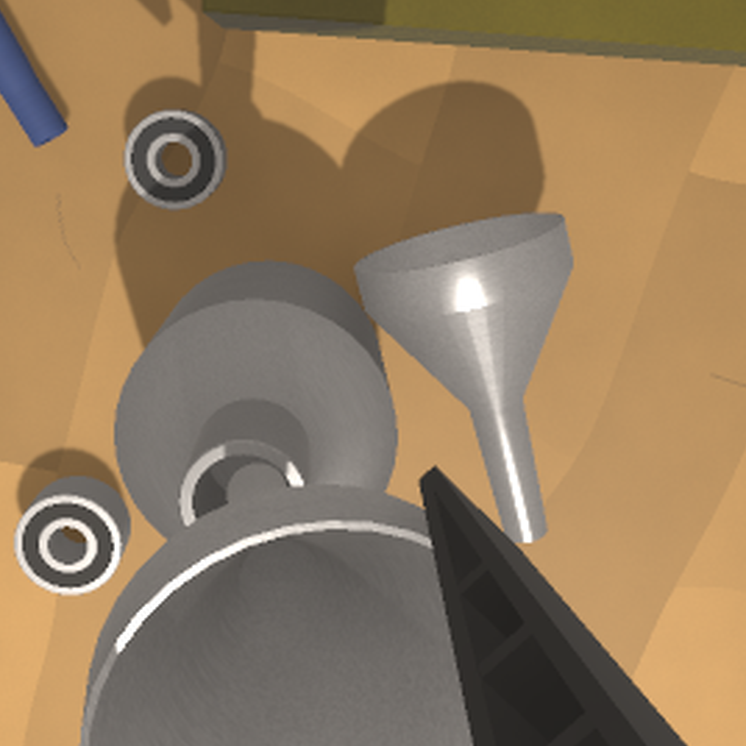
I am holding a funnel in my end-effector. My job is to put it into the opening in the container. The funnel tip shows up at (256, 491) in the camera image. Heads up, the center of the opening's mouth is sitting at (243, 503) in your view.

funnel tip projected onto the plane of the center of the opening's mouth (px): (257, 489)
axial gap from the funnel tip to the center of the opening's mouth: 0.0009 m
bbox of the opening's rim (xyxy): [192, 454, 294, 550]
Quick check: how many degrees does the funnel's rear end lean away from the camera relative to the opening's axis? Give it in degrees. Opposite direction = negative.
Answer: -3
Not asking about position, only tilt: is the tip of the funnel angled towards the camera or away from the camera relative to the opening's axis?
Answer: away
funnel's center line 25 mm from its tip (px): (273, 553)
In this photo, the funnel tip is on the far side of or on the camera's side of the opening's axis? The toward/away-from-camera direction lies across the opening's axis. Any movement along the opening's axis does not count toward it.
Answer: camera's side
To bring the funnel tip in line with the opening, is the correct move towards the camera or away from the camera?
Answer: away
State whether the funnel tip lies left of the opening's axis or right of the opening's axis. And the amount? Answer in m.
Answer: 0.0018 m right
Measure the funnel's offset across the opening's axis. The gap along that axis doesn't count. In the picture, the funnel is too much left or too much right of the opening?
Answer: Too much right
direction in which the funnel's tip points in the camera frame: [-0.17, -0.16, 0.97]
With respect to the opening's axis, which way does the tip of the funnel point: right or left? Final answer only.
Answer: left
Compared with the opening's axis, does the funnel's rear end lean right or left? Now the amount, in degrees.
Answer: 9° right
